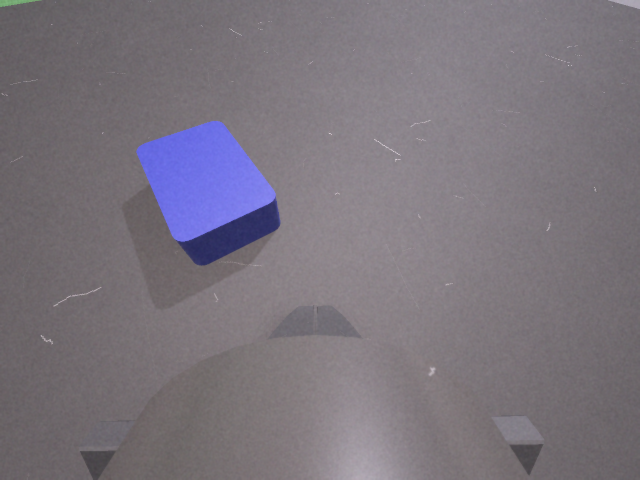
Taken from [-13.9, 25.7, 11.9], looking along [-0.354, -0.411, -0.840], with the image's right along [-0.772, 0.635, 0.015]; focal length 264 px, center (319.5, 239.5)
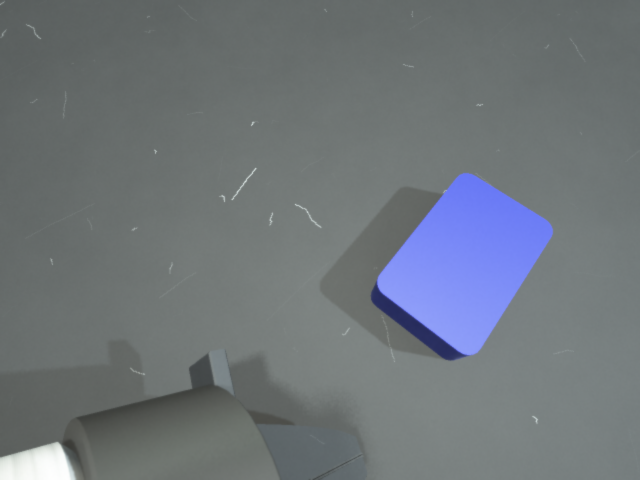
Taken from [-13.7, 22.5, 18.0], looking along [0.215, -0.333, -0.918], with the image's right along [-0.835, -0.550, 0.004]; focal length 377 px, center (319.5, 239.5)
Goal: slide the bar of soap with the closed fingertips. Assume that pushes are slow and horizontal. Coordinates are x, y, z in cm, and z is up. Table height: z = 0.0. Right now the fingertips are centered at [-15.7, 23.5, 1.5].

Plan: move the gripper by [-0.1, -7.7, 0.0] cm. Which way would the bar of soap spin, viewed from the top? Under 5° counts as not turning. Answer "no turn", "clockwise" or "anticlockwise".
no turn
